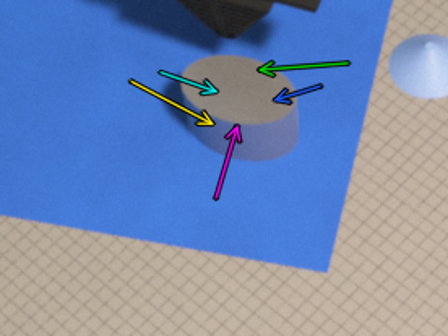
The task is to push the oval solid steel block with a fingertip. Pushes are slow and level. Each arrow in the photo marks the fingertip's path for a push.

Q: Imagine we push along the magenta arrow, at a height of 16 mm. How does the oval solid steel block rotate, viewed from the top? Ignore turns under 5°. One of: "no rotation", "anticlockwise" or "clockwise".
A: no rotation
